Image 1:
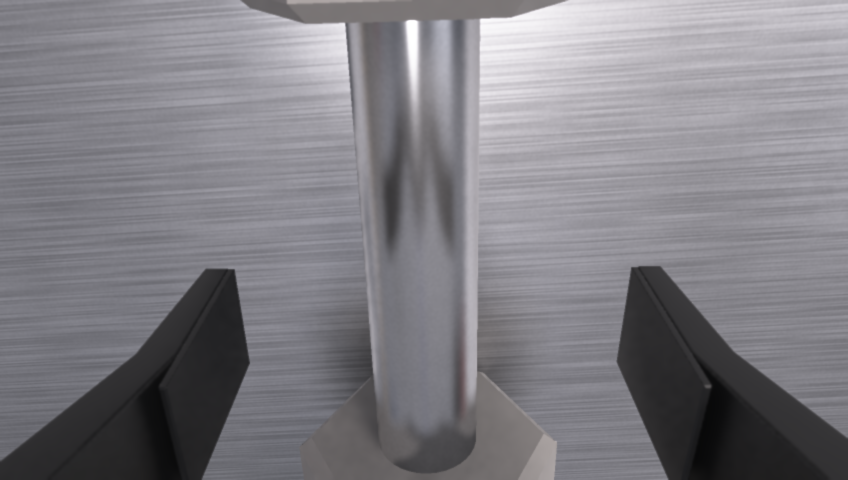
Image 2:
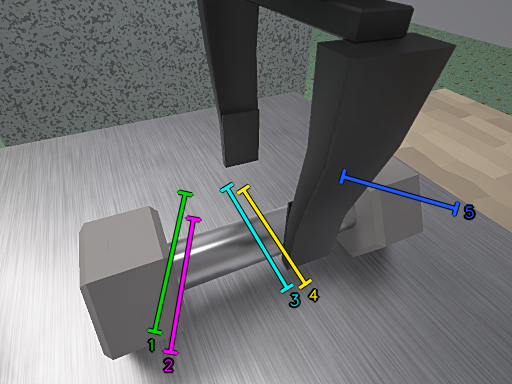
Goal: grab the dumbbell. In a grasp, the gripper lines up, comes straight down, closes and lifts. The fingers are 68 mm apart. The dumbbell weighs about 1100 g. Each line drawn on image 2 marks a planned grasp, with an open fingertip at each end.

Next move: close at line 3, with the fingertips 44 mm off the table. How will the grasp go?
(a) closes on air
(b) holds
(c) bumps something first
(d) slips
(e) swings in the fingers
a
